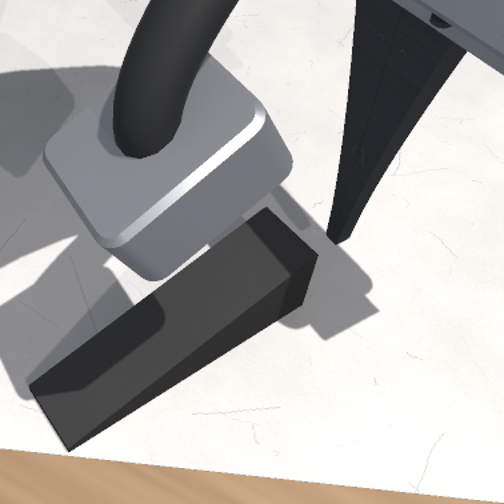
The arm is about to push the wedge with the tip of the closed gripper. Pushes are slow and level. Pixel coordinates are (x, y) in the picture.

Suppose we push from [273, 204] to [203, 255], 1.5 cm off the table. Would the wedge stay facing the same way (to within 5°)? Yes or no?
Yes
